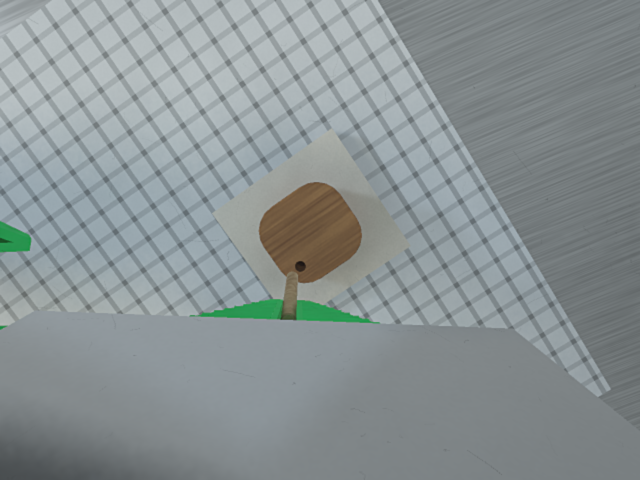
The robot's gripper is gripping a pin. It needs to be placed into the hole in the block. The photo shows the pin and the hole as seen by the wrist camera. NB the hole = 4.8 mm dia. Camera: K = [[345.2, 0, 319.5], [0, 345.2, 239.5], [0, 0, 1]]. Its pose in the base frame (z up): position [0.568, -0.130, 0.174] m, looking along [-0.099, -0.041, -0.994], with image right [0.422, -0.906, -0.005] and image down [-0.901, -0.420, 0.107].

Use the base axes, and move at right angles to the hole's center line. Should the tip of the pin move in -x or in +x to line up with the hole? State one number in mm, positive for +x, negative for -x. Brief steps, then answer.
Move right ≈ 2.6 mm, along [0.42, -0.91, 0.00]
Move down in the image ≈ -2.3 mm, along [-0.91, -0.42, 0.00]
x: 2.6 × 0.42 + -2.3 × -0.91 = 3.2 mm
Answer: 3.2

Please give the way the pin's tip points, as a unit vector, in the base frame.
[0.09, 0.10, -0.99]

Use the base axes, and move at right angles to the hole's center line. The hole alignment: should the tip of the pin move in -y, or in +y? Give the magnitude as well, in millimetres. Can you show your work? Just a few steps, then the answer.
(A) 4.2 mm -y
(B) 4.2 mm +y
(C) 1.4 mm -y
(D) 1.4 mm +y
Move right ≈ 2.6 mm, along [0.42, -0.91, 0.00]
Move down in the image ≈ -2.3 mm, along [-0.91, -0.42, 0.00]
y: 2.6 × -0.91 + -2.3 × -0.42 = -1.4 mm
Answer: C

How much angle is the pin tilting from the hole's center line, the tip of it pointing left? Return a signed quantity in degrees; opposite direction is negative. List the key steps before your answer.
Tip at (292, 276)
30 mm back along its center line: (289, 308)
If it were straight, that would be at (284, 297)
The difference has a component of 4.9 px right
At about 3.21 px/mm, that's 4.9 / 3.21 = 1.5 mm
Its back end leans asin(1.5 / 30) = 3° that way, so its tip points left
Answer: 3

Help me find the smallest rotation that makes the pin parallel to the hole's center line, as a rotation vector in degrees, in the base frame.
[-6, 5, 0]

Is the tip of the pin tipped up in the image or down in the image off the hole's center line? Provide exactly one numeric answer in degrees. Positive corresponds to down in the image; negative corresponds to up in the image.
-7

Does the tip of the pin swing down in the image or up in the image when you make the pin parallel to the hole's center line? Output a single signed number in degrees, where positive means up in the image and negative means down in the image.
-7

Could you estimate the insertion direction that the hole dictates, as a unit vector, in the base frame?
[0.00, 0.00, -1.00]

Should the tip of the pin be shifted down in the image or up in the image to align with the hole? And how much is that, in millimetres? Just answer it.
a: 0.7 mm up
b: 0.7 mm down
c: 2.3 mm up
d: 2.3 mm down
c

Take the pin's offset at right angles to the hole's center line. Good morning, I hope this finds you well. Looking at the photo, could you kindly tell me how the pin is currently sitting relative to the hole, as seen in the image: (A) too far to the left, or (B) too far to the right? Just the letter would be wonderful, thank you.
A

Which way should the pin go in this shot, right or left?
It should go right.
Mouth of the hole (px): (300, 266)
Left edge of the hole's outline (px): (294, 266)
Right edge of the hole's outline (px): (305, 266)
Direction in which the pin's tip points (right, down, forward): [-0.05, -0.23, 0.97]

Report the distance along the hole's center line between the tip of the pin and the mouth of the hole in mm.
Can't tell exactly from nearly end-on: probably 8 to 23 mm. A side view would help.
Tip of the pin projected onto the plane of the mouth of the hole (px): (294, 271)
